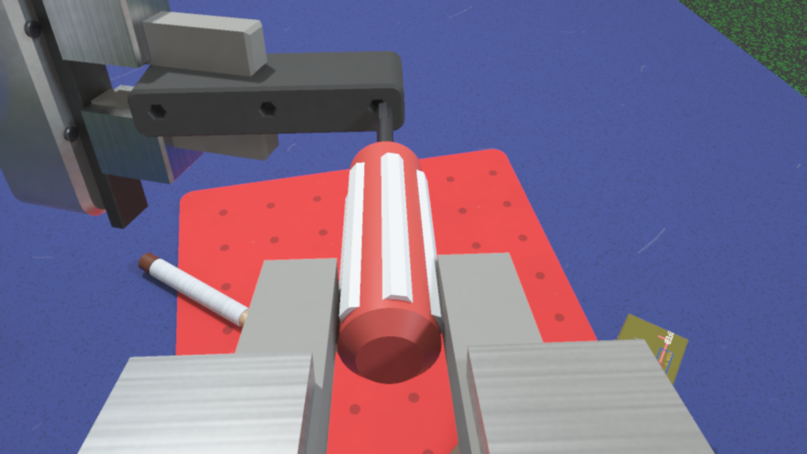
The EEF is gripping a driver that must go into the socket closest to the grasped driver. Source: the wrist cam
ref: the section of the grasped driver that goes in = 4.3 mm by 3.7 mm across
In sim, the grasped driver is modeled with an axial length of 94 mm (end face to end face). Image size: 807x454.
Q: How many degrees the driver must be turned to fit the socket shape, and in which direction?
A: 12° clockwise
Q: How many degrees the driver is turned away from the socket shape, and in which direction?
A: 12° counterclockwise
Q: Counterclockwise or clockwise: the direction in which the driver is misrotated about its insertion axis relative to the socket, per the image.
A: counterclockwise
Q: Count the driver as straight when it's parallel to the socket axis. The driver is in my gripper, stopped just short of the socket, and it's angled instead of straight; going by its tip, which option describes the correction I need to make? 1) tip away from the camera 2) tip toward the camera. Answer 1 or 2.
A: 2
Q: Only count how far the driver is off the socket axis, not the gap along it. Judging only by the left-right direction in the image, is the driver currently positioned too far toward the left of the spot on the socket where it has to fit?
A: No
